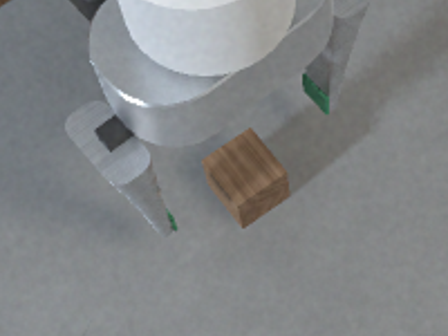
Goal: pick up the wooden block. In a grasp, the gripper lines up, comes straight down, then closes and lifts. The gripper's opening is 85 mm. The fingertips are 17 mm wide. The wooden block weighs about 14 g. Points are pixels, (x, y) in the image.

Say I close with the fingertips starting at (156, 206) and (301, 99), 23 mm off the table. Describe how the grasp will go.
It's held firmly, and lifts cleanly.
